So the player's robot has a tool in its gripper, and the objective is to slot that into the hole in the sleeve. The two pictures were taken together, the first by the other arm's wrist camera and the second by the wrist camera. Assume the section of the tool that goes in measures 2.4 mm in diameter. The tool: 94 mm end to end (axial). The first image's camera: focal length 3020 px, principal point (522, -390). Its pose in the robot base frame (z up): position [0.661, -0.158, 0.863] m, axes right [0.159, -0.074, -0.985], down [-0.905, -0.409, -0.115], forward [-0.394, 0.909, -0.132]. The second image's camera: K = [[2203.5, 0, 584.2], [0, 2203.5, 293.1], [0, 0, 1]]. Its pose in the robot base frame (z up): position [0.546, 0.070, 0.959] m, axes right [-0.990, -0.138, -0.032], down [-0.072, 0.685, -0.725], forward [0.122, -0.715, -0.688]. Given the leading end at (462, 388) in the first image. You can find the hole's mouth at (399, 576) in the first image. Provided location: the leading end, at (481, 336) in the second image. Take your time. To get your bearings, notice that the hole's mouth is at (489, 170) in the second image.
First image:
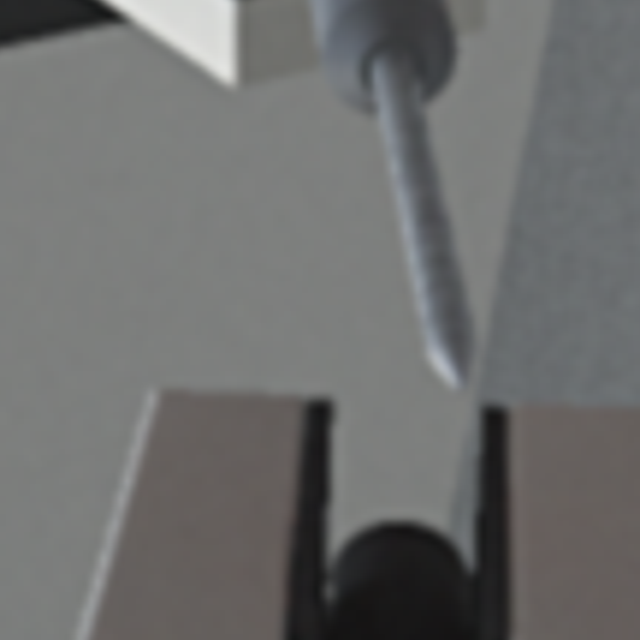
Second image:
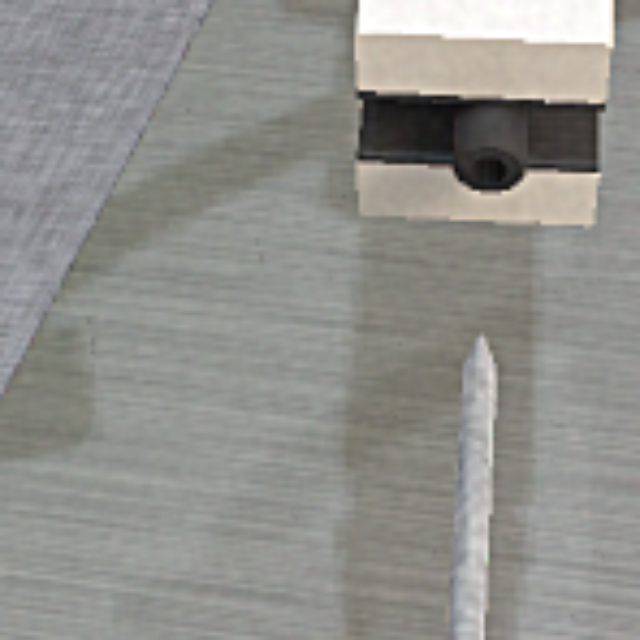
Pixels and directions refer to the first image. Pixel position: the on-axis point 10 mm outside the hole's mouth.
(405, 445)

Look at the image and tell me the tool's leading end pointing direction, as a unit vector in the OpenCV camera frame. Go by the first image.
[0.13, 0.28, -0.95]

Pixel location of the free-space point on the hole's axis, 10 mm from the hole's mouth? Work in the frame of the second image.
(484, 264)

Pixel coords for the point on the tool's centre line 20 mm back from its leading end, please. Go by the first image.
(418, 186)

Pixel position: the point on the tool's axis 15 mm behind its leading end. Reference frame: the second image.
(473, 481)

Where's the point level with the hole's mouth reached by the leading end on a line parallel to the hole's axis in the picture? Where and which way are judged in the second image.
(488, 192)

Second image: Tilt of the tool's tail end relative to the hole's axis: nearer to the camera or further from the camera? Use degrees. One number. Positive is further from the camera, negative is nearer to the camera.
-7

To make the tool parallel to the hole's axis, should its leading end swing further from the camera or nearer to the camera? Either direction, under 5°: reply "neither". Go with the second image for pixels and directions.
Nearer

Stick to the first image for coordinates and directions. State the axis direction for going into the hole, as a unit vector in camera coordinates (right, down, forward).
[0.01, 0.28, -0.96]

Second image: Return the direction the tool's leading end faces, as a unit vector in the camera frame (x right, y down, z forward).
[0.00, -0.66, 0.75]

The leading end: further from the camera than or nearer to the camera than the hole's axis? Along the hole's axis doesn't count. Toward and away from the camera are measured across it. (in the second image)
Further

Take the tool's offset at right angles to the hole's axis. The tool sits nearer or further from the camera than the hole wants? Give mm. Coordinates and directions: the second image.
Further, 2.5 mm.

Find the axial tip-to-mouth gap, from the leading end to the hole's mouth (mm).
15.0 mm

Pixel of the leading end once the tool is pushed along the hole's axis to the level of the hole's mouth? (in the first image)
(460, 578)

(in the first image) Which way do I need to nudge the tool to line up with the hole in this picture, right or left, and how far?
Left, 2.5 mm

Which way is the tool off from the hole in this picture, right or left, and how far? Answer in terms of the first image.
Right, 2.5 mm
